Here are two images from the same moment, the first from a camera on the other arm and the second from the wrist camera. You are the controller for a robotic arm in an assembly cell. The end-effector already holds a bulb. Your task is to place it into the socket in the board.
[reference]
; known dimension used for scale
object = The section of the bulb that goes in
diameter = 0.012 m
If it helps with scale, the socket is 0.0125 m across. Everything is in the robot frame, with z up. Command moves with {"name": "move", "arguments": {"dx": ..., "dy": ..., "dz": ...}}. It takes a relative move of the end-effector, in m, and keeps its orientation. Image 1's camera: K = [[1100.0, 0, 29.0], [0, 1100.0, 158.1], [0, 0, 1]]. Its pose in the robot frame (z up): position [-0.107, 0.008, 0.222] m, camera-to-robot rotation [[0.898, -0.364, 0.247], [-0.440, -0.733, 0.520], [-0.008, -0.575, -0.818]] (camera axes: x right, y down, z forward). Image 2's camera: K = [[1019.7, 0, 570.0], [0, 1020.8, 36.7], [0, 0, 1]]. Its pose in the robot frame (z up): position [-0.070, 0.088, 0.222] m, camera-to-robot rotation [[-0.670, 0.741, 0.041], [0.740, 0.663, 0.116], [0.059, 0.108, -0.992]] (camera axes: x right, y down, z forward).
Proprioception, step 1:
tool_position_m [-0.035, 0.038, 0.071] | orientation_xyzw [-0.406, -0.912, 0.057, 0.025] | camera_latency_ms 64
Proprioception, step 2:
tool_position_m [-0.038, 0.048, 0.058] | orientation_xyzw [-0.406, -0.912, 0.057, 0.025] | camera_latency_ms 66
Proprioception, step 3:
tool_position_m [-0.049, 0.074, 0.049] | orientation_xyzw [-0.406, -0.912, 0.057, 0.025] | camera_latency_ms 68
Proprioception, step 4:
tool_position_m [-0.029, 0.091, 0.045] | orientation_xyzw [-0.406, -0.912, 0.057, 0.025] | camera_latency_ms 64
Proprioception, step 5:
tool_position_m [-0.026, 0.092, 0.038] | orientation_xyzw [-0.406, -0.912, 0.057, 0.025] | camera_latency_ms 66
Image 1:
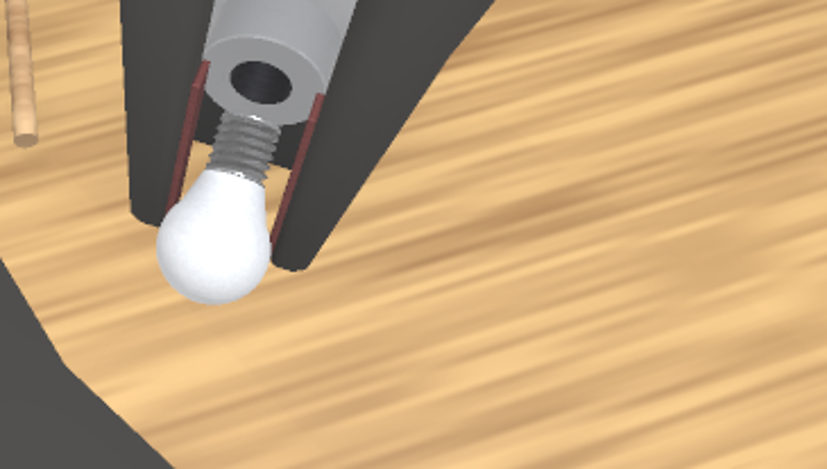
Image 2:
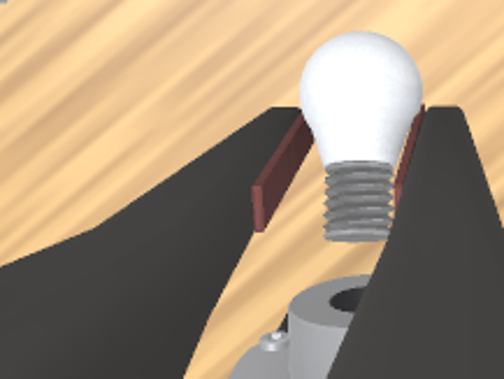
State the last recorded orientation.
[-0.406, -0.912, 0.057, 0.025]

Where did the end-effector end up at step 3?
[-0.049, 0.074, 0.049]

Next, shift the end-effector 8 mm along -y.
{"name": "move", "arguments": {"dx": 0.000, "dy": -0.008, "dz": 0.000}}

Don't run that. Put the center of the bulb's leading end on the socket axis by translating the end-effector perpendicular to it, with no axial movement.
{"name": "move", "arguments": {"dx": -0.001, "dy": 0.001, "dz": -0.001}}
